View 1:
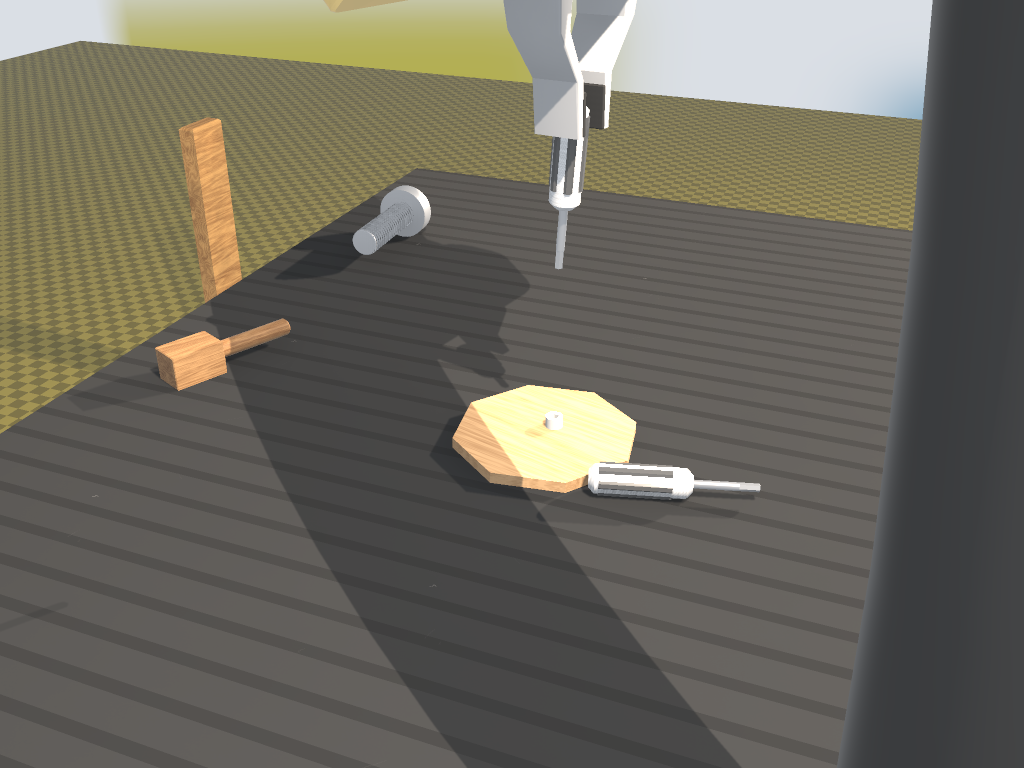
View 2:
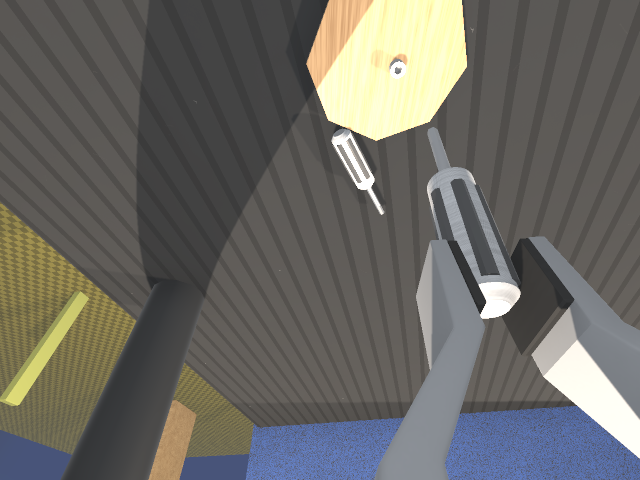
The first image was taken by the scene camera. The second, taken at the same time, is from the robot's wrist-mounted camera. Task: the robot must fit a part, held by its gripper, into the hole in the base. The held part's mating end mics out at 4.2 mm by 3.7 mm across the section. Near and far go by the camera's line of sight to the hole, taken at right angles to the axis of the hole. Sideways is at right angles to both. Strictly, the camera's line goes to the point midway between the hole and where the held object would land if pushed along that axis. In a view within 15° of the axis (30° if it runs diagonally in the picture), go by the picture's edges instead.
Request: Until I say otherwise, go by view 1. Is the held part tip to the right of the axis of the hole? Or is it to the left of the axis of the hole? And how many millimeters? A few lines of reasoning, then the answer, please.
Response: Tip at (558, 267), hole at (554, 415)
Gap along the axis ≈ 84.8 mm
Pushed straight in, it lands at (553, 415)
Its miss has a component of 0.4 px to the left
Scale that way ≈ 1.88 px/mm
Offset = 0.4 / 1.88 = 0.2 mm
Answer: left, 0.2 mm
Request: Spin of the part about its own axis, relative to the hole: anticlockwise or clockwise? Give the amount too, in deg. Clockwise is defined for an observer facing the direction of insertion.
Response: Can't tell exactly from this view: somewhere between 15° clockwise and 16° anticlockwise. A closer look or another angle would help.
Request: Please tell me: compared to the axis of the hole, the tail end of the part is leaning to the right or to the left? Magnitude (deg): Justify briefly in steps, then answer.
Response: Tip at (558, 267)
50 mm back along its center line: (567, 171)
If it were straight, that would be at (561, 168)
The difference has a component of 5.6 px to the right
At about 2.15 px/mm, that's 5.6 / 2.15 = 2.6 mm
Its tail end leans asin(2.6 / 50) = 3° that way, so its tip points to the left
Answer: right, 3°
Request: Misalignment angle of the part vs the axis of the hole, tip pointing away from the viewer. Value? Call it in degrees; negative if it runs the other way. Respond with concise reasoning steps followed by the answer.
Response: If it were straight, the part would be seen about 67° from end-on
It's seen about 62° from end-on
Its tail end leans 67 - 62 = 5° toward the viewer, so its tip points away from the viewer
Answer: 5
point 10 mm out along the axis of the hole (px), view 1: (554, 399)
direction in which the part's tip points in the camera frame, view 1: [-0.05, 0.82, 0.56]
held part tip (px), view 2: (432, 131)
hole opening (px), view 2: (398, 70)
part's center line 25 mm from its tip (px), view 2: (443, 167)
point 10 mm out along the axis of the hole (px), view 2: (401, 75)
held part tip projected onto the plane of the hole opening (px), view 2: (398, 69)
